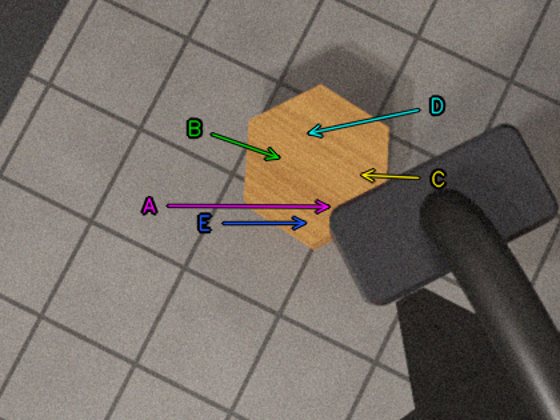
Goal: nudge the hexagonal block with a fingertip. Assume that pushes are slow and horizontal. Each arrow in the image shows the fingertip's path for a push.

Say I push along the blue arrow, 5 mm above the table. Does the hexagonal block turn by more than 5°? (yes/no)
yes

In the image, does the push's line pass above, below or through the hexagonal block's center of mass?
Below it

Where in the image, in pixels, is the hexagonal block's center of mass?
(317, 170)

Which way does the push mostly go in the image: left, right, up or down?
right

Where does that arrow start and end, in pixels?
From (223, 223) to (304, 223)
